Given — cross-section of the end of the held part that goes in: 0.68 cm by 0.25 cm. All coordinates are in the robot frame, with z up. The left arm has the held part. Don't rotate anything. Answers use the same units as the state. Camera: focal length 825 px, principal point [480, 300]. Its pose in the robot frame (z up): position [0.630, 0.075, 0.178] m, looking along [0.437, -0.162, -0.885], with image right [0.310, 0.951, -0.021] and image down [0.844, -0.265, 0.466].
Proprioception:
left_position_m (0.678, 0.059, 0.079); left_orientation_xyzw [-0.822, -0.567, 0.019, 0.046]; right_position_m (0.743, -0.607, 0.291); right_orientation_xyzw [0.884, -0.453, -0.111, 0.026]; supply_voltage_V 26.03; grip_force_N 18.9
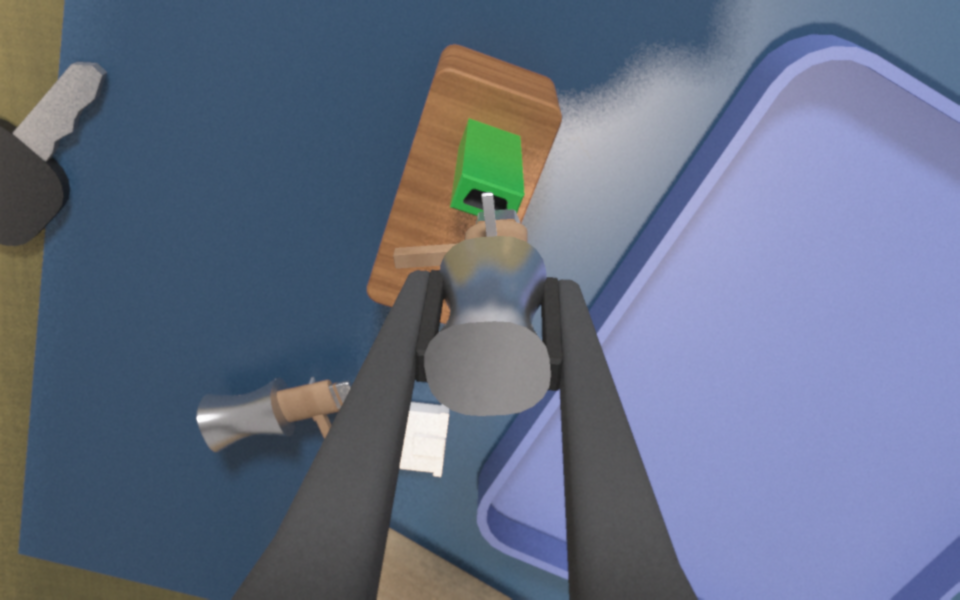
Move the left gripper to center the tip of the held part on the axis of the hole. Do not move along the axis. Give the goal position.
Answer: (0.677, 0.058, 0.079)
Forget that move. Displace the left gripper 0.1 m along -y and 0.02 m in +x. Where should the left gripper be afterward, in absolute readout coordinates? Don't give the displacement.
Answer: (0.698, -0.041, 0.079)
